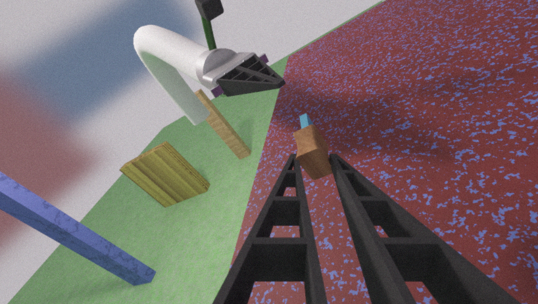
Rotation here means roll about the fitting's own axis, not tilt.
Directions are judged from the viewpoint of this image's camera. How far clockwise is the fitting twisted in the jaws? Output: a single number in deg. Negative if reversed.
-32
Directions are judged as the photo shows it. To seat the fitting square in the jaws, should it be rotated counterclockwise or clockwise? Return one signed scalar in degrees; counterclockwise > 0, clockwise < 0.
-32
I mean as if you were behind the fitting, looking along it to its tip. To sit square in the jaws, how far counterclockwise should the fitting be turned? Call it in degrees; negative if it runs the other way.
-32
